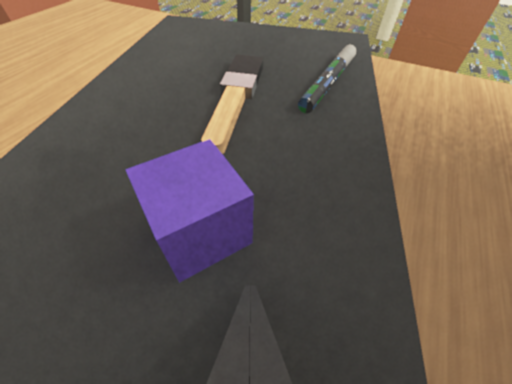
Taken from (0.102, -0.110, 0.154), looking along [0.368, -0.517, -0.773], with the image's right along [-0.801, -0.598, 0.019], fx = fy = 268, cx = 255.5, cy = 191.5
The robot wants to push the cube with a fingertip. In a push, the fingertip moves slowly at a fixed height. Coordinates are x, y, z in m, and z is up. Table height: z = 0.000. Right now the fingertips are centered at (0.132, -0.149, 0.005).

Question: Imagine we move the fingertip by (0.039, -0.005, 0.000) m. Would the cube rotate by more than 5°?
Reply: Yes.
